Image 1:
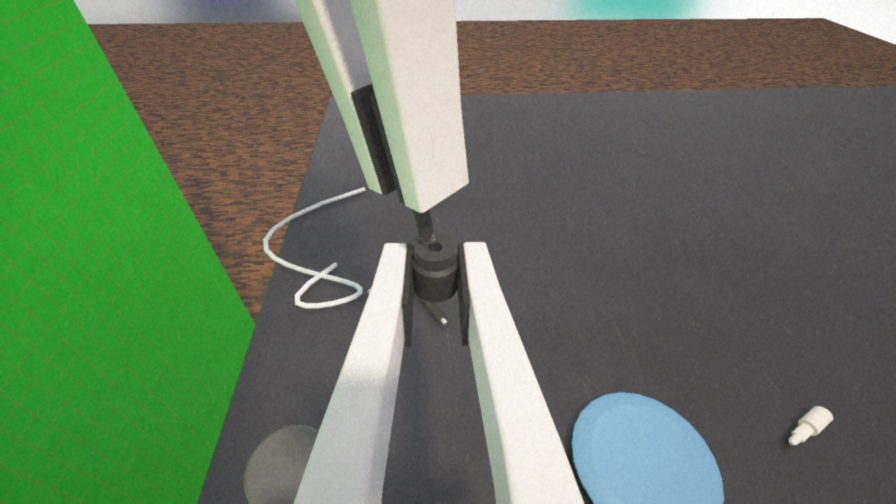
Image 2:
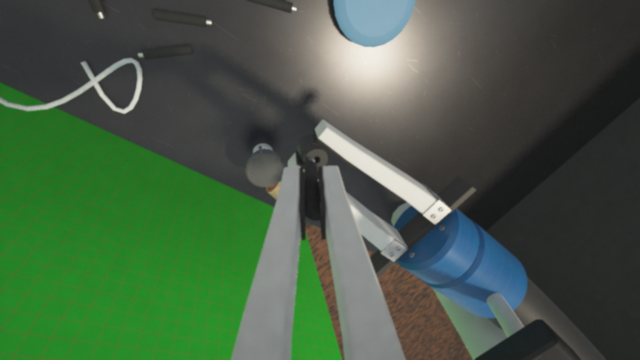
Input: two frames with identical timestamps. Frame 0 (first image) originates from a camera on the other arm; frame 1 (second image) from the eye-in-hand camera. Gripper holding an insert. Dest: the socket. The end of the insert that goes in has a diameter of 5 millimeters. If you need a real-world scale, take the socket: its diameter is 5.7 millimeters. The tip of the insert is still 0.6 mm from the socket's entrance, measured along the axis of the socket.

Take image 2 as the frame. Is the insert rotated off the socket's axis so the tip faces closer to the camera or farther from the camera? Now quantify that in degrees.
1.2° closer
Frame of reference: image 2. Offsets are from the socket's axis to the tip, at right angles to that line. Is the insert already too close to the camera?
Yes
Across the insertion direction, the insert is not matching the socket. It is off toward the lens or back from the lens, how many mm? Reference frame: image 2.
Toward the lens, 1.4 mm.
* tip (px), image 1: (428, 240)
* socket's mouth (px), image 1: (435, 247)
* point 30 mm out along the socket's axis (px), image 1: (434, 182)
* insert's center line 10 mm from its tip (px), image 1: (423, 220)
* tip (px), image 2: (310, 160)
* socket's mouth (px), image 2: (316, 159)
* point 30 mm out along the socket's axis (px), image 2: (326, 182)
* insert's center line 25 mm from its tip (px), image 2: (311, 183)
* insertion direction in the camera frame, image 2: [-0.22, -0.51, 0.83]
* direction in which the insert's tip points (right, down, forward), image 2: [-0.04, -0.60, 0.80]
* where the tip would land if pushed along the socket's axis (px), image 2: (310, 160)
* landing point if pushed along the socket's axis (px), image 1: (428, 242)
